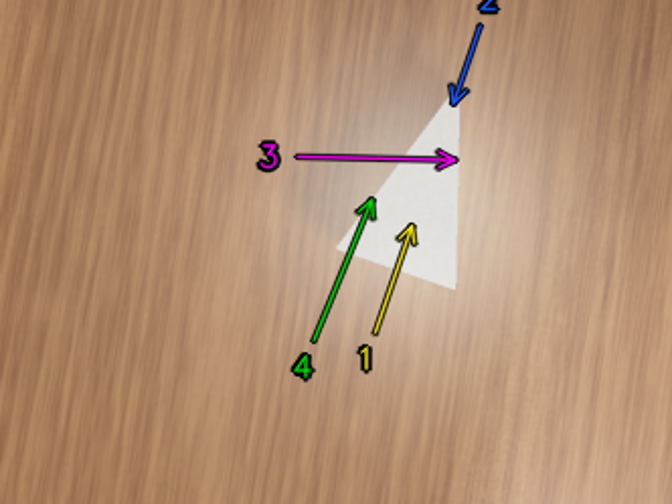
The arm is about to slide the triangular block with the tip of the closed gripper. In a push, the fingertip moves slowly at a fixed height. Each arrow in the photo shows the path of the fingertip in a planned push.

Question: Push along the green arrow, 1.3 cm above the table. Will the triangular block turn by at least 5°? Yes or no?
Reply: Yes
